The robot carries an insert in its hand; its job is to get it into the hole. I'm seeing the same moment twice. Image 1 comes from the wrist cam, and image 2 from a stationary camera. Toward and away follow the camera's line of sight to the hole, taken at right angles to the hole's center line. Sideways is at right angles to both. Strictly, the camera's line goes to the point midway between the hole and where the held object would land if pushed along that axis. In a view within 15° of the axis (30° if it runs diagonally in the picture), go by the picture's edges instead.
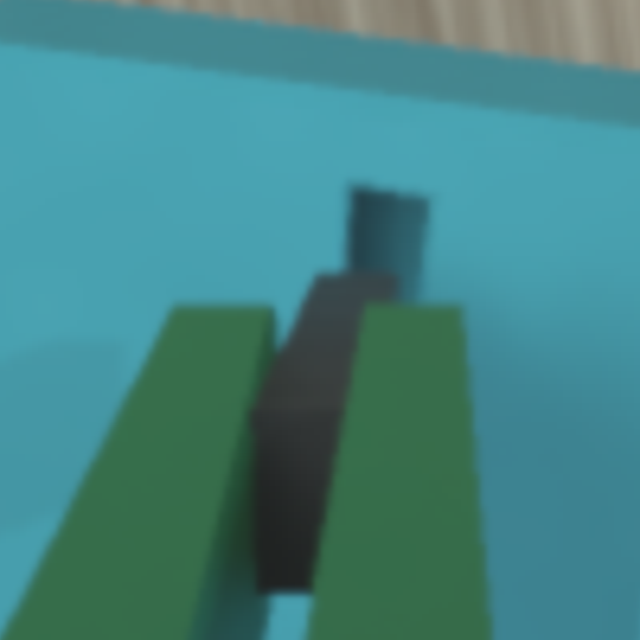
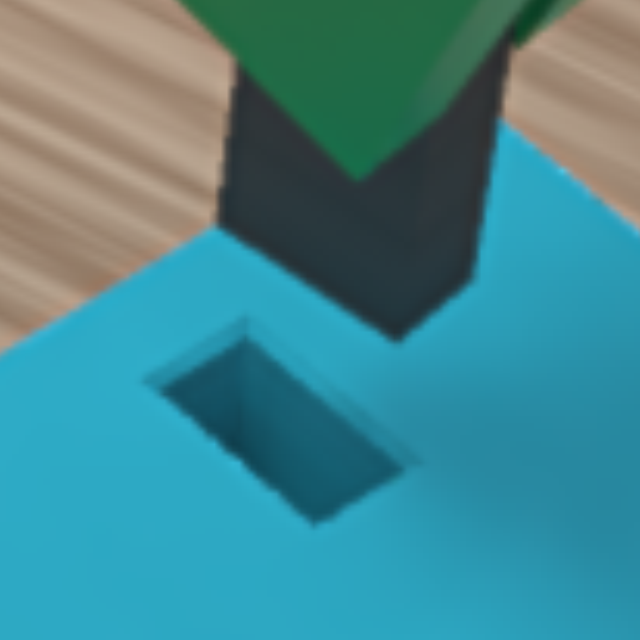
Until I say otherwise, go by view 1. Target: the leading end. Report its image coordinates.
(359, 350)

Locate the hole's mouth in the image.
(380, 267)

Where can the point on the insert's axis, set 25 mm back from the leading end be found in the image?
(303, 498)

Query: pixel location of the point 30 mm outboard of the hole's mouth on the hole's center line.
(322, 417)

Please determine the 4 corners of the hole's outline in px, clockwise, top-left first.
(349, 189), (429, 200), (411, 346), (332, 335)

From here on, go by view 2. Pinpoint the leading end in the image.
(343, 253)

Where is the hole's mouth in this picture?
(281, 421)

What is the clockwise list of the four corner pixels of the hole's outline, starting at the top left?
(157, 381), (248, 326), (407, 461), (316, 518)

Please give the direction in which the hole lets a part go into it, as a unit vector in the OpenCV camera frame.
[-0.05, 0.67, 0.74]

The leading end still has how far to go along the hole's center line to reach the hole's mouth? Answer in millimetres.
12 mm

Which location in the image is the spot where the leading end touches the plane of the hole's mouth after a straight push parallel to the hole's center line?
(315, 446)

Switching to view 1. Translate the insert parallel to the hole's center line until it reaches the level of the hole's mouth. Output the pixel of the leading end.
(379, 296)

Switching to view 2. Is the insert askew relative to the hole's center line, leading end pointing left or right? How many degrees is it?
0°

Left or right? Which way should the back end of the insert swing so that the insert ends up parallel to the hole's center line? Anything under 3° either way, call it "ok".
ok

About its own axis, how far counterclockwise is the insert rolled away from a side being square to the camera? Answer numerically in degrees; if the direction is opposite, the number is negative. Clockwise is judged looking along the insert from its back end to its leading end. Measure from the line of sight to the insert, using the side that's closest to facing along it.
-33

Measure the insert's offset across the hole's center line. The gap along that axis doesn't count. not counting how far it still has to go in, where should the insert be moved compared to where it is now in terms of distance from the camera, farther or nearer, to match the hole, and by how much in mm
farther, 1 mm

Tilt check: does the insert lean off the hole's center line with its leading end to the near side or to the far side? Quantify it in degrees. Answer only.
0°

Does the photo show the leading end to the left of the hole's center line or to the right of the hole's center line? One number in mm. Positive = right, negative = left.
2

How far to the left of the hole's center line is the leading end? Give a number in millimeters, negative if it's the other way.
-2

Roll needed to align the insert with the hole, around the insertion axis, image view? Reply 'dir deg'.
cw 8

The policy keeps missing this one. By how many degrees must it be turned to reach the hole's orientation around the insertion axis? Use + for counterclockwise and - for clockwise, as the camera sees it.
-8°
